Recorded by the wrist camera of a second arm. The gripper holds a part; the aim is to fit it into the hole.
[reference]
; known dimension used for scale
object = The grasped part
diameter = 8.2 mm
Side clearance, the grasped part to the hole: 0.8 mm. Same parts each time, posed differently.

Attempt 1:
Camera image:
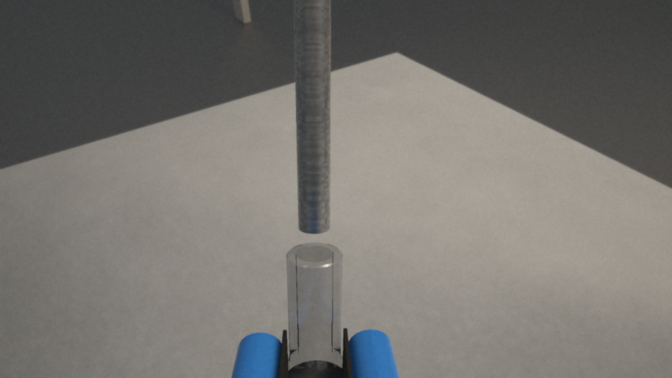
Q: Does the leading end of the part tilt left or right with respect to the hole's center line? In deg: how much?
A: 0°
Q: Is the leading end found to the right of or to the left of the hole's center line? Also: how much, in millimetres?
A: 0 mm
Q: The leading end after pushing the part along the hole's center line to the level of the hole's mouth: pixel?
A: (314, 253)
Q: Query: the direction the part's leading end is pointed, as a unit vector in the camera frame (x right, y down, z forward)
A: [-0.01, 0.96, 0.29]

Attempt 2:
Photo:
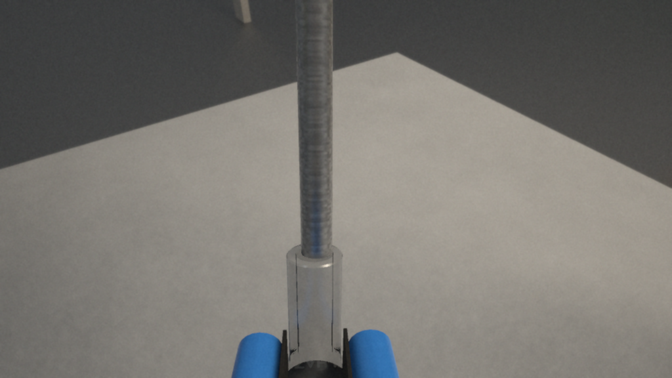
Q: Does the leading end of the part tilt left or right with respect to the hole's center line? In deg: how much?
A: 0°
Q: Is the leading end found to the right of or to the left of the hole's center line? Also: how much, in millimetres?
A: right, 1 mm
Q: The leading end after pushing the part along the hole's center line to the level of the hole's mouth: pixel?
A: (316, 254)
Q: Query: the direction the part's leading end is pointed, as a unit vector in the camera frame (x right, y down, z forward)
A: [0.00, 0.96, 0.29]

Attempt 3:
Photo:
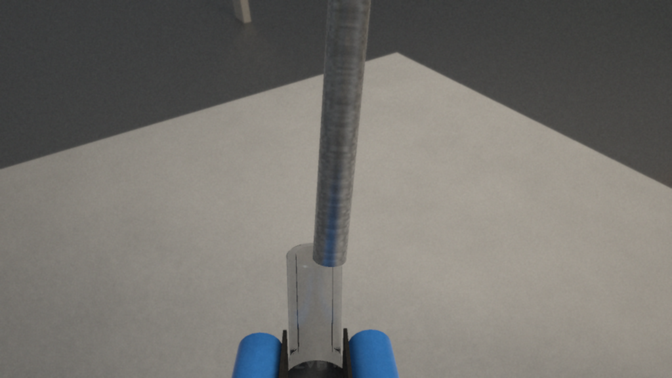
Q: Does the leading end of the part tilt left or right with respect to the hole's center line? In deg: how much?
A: left, 4°
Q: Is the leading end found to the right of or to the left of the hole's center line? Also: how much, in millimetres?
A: right, 4 mm
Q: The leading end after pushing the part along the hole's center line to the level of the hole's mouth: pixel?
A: (329, 268)
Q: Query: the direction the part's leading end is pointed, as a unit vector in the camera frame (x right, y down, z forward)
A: [-0.07, 0.93, 0.36]

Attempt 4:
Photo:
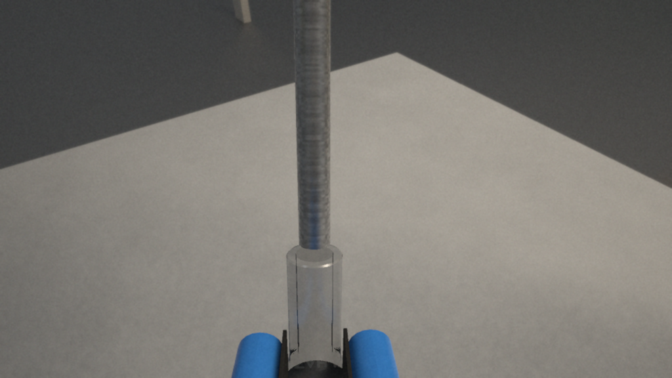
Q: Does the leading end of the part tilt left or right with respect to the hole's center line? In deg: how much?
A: 0°
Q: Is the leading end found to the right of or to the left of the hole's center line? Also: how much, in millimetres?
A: 0 mm
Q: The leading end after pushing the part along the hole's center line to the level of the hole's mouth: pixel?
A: (314, 253)
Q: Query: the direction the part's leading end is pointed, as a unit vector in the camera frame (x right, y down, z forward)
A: [0.00, 0.96, 0.29]

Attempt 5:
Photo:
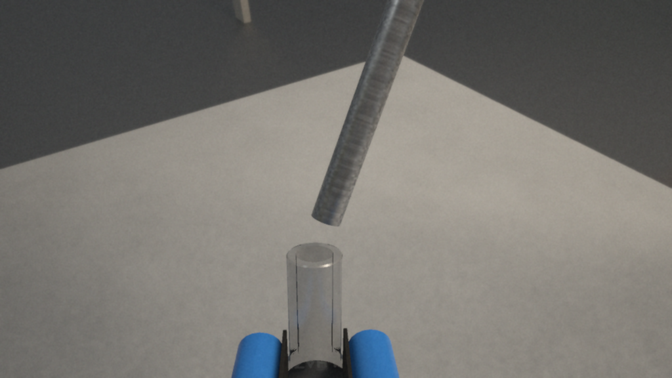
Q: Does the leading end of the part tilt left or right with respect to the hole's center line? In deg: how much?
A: left, 19°
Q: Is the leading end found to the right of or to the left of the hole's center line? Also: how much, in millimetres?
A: right, 3 mm
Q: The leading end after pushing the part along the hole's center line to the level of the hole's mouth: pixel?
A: (325, 248)
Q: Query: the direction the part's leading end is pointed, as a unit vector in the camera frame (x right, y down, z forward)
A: [-0.34, 0.92, 0.19]

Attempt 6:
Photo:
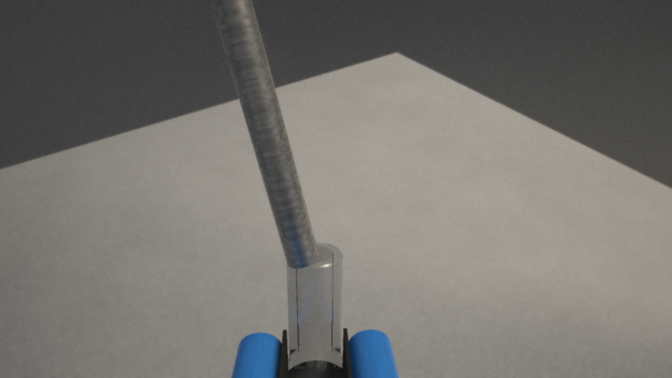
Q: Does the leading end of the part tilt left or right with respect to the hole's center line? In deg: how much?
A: right, 13°
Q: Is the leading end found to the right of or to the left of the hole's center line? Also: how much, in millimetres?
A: left, 3 mm
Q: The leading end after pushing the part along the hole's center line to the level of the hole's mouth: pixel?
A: (303, 264)
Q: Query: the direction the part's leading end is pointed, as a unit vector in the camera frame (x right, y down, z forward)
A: [0.22, 0.93, 0.28]
